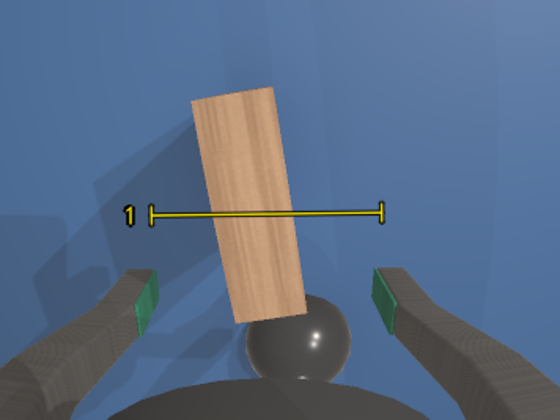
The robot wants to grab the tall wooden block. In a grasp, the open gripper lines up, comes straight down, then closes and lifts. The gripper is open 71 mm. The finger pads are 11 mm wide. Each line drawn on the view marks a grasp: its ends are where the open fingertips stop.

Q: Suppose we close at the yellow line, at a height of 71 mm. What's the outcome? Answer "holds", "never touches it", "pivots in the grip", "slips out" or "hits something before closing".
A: holds
